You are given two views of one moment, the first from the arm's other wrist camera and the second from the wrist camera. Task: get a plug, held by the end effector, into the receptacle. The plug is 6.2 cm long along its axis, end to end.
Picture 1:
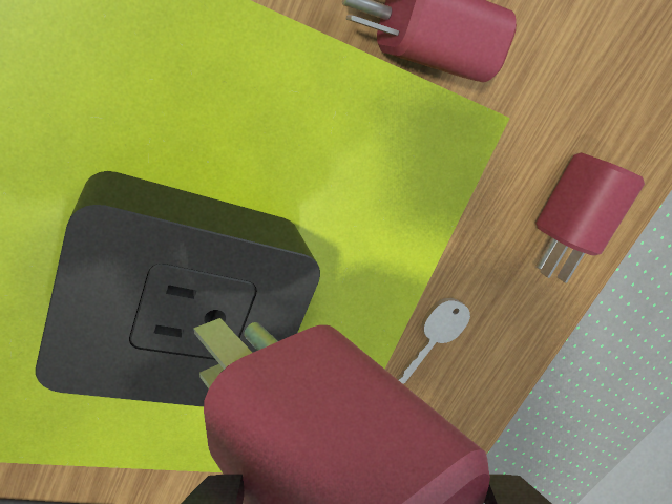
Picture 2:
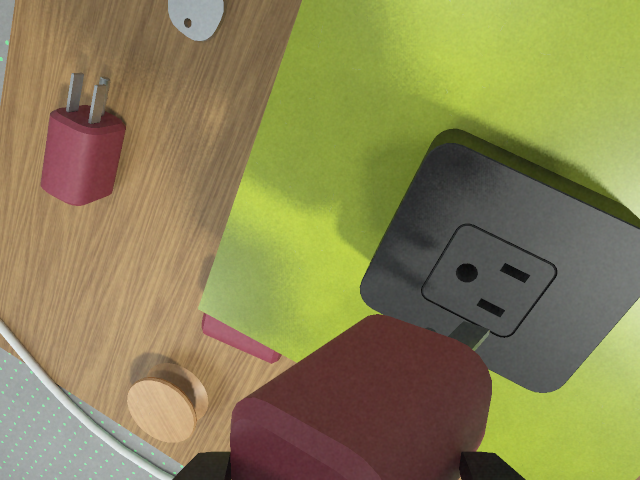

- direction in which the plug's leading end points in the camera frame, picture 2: [0.61, -0.24, 0.76]
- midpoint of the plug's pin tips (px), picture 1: (229,339)
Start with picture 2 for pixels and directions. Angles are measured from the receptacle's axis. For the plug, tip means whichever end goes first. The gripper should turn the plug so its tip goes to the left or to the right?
So the tip goes to the left.
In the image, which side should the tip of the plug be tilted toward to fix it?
Left
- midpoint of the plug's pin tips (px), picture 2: (452,343)
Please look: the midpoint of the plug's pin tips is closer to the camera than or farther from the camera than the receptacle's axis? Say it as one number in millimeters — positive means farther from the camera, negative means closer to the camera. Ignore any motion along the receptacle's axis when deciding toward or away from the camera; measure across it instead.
5.9
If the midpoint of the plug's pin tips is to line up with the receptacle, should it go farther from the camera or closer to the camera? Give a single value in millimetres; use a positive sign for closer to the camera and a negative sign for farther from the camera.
5.9
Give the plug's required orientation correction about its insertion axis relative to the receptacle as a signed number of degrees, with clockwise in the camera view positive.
22°
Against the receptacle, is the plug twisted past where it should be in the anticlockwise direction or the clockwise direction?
anticlockwise
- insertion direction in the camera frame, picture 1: [-0.28, -0.43, 0.86]
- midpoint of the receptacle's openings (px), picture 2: (485,282)
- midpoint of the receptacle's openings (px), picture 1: (194,315)
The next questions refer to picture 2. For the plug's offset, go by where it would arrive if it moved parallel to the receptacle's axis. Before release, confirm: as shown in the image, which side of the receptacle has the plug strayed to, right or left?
Left
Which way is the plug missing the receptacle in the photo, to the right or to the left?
It's missing it to the left.
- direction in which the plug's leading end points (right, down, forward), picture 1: [-0.61, -0.41, 0.68]
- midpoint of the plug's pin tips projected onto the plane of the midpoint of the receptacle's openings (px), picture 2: (454,300)
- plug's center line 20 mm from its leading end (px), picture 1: (275,389)
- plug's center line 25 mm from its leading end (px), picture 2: (406,390)
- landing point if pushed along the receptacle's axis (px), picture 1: (220,289)
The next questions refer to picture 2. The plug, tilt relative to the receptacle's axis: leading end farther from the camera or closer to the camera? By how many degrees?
6° farther
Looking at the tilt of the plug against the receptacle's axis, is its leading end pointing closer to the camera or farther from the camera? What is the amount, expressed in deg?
6° farther
